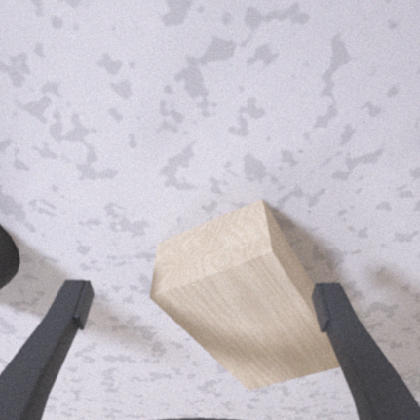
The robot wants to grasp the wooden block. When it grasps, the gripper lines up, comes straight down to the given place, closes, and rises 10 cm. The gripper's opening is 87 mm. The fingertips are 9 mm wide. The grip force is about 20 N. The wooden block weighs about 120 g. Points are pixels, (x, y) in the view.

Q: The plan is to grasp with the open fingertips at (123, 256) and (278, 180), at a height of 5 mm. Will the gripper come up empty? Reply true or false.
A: true
